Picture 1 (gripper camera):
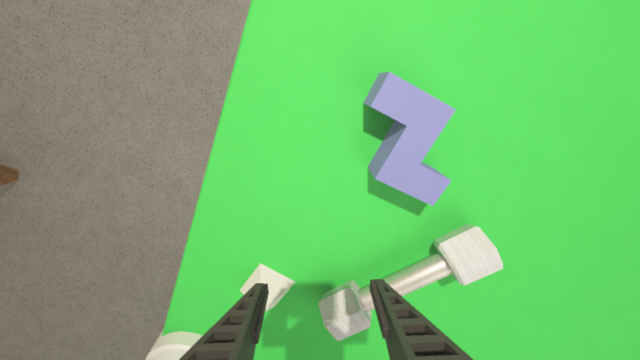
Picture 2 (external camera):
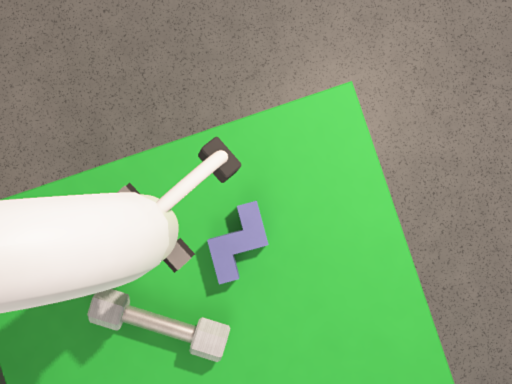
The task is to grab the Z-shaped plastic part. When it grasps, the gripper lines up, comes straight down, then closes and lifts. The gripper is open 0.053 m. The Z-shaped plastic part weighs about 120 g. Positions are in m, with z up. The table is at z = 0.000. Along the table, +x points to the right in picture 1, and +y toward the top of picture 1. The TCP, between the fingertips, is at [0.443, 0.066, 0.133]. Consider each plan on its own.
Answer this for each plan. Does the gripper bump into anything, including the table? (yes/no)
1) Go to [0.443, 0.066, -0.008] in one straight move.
yes
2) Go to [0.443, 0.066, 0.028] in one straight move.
no
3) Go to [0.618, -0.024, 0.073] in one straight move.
no
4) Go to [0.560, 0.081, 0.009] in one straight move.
yes
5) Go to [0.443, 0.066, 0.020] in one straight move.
no
